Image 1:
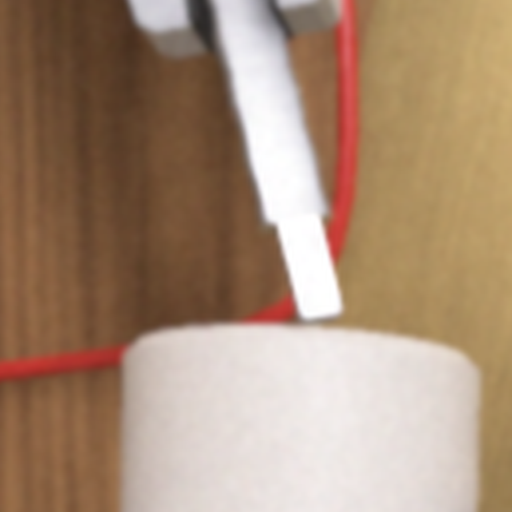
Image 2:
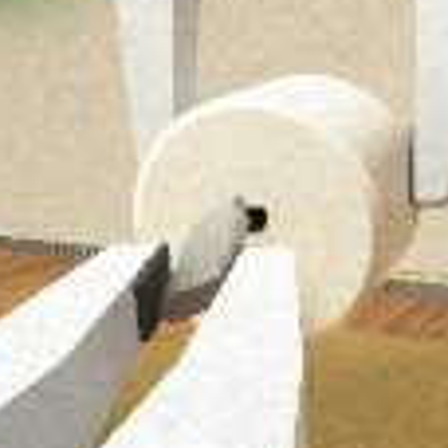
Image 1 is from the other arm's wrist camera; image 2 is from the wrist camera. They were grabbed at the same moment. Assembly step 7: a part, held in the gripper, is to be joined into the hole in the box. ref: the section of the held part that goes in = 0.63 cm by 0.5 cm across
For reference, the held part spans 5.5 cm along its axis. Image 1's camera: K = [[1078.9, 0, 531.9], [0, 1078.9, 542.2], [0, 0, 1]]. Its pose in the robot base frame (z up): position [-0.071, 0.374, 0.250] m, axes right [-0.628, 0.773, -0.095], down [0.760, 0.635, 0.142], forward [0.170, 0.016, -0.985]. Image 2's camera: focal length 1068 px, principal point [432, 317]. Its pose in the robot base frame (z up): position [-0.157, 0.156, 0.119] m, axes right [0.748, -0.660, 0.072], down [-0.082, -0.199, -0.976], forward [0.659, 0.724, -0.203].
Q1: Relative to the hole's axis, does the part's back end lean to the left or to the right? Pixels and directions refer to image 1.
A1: left
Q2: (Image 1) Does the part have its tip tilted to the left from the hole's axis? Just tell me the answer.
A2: no
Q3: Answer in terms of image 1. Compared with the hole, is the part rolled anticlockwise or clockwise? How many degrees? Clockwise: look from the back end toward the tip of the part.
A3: Unclear from this view: somewhere between 18° anticlockwise and 47° anticlockwise. A closer look or another angle would help.
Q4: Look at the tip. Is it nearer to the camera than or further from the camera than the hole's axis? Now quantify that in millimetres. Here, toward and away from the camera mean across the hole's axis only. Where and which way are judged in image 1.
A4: nearer, 3.7 mm
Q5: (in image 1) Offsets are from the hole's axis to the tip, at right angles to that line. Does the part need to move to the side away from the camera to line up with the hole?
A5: Yes
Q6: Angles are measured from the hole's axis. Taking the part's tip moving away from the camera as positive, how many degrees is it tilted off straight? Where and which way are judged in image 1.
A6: -6°
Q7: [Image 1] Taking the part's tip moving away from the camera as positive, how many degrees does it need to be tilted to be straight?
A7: 6°
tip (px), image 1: [320, 318]
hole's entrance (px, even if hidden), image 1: [304, 352]
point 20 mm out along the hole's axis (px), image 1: [307, 216]
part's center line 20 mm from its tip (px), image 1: [286, 185]
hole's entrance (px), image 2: [251, 217]
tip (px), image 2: [227, 205]
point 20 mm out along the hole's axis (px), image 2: [212, 242]
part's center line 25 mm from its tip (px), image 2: [214, 242]
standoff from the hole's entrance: 4.4 mm
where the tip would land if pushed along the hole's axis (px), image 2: [235, 201]
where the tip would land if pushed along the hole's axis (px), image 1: [319, 349]
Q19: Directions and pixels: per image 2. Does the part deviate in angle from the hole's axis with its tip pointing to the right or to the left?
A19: left
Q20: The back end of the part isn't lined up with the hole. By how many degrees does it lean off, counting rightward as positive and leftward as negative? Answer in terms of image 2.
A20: +16°
